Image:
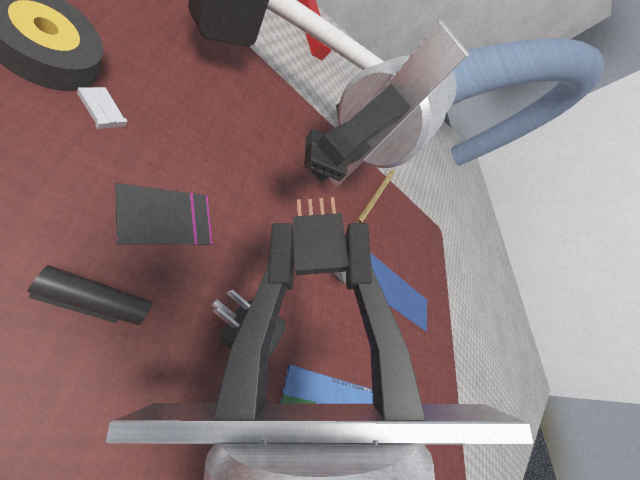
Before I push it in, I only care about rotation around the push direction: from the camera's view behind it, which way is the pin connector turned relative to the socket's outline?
Counterclockwise

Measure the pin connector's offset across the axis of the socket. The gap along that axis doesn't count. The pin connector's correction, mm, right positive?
5 mm

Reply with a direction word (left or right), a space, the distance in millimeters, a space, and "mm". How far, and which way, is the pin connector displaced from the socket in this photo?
left 5 mm

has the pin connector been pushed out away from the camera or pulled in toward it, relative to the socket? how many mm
pulled in toward the camera, 14 mm

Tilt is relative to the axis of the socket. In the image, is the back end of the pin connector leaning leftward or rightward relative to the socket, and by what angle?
Rightward, 5°
